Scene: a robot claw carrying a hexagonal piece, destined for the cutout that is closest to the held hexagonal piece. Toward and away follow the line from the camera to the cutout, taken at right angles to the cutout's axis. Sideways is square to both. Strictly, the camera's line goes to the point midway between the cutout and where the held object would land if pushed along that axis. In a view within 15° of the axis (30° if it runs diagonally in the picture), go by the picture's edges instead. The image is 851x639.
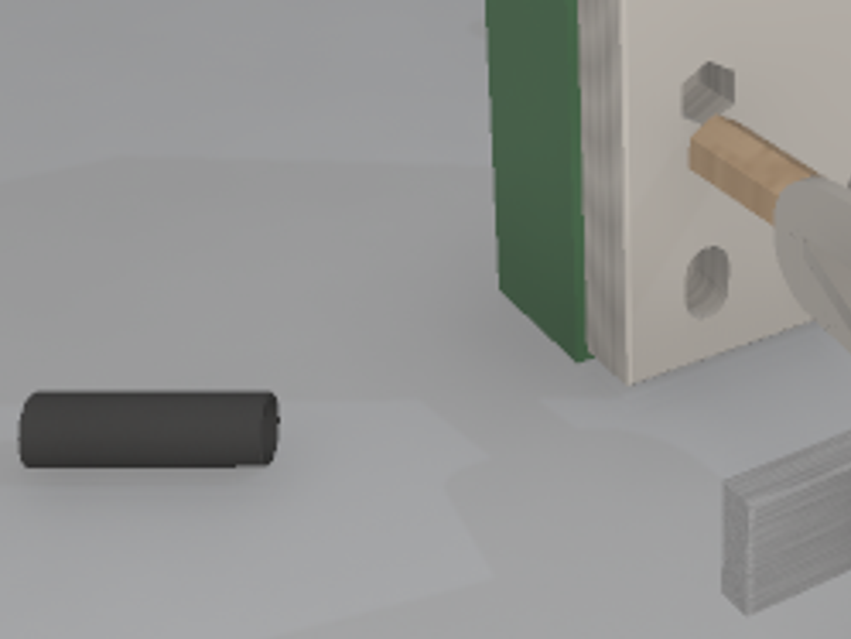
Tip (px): [713, 144]
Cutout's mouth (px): [708, 94]
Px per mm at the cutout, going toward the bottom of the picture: 6.2
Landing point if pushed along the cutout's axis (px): [710, 142]
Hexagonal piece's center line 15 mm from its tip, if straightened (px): [765, 179]
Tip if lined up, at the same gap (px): [711, 96]
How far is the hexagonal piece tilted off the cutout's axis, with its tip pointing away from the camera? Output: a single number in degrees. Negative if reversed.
-6
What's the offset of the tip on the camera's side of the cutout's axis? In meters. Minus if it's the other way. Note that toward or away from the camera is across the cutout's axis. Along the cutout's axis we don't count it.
-0.0059
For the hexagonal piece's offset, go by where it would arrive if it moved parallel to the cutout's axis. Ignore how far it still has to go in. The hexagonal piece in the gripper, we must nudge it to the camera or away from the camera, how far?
To the camera, 5.9 mm.
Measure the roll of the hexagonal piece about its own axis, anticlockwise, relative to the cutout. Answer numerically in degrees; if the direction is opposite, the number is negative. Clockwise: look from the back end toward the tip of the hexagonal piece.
0
